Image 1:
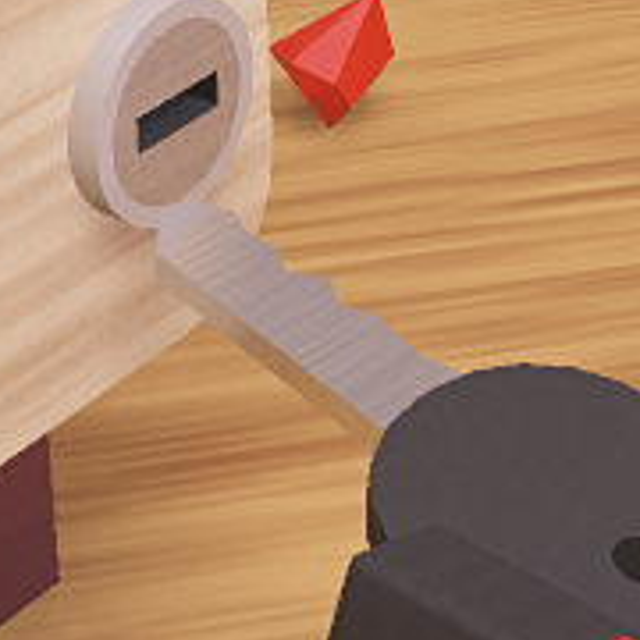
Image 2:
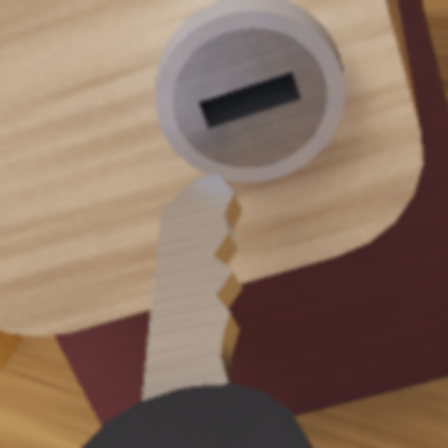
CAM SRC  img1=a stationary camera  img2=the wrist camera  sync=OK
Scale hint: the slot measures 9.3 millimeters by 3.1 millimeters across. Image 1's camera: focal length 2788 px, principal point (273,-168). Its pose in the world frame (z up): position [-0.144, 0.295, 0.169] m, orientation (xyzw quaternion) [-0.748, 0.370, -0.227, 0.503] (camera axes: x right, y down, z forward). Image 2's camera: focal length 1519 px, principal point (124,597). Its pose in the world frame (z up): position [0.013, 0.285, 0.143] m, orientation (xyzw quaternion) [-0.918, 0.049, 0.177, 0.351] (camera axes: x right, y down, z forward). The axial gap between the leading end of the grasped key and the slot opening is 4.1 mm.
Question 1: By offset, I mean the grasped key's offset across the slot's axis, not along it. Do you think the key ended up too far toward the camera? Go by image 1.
Yes
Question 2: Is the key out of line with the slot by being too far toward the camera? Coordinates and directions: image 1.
Yes
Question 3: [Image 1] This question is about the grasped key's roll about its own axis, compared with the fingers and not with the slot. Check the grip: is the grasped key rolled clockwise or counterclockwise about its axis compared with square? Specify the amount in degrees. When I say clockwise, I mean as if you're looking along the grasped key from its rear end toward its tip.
23° counterclockwise
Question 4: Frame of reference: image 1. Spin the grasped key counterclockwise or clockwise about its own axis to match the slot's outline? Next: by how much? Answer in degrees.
2° clockwise
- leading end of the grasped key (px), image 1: (172,219)
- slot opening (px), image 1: (177,111)
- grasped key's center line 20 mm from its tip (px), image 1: (366,368)
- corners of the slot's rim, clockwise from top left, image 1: (135,118), (216,69), (218,105), (137,155)
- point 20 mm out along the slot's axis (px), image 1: (394,191)
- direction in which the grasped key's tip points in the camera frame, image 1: [-0.69, -0.43, 0.59]
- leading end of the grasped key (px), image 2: (209,185)
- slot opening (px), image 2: (249,100)
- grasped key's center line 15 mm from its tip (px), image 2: (200,307)
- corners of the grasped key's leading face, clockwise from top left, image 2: (192,179), (217,173), (226,191), (201,197)
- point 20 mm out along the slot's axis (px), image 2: (254,223)
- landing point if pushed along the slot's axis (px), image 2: (209,161)
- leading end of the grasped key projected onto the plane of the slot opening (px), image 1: (130,202)
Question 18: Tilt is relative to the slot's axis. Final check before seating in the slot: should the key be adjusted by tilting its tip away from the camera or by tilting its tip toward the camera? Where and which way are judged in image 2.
It should be adjusted by tilting its tip 13° away from the camera.
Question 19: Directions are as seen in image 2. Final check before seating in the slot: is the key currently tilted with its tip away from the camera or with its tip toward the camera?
It is tilted with its tip 13° toward the camera.
